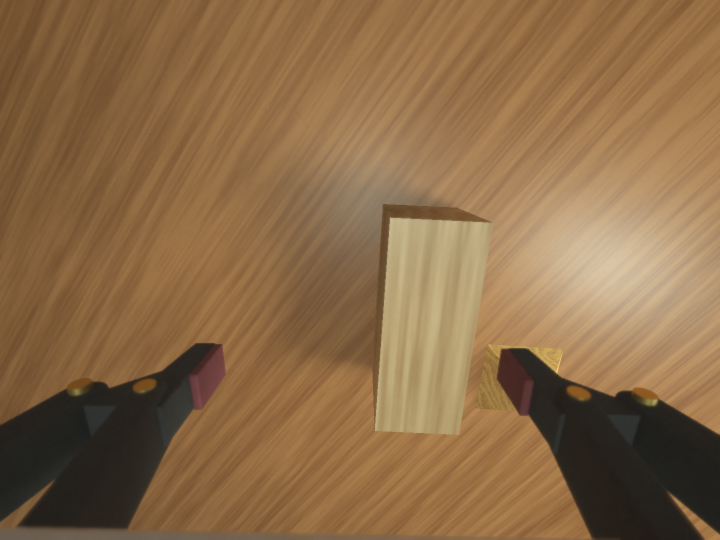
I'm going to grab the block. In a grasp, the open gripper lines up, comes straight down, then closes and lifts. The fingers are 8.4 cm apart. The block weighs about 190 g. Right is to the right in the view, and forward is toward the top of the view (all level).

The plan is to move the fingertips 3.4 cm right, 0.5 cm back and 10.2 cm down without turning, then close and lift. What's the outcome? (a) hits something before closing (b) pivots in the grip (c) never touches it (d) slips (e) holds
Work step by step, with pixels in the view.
Open fingertips: (349, 274) and (489, 277)
Their height above the table: 1.6 cm
Way in: clear.
The fingers overlap it by 4.4 cm from their tips.
Width at the pads: 4.5 cm
Once gripped, the pads press on it head-on.
Weight: about 190 g
Center of mass: (418, 312), 1.7 cm horizontally from the middle of where it's gripped
The pads can hold that.
Answer: e

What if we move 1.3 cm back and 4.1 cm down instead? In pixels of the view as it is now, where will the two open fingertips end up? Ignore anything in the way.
(265, 333) and (458, 336)
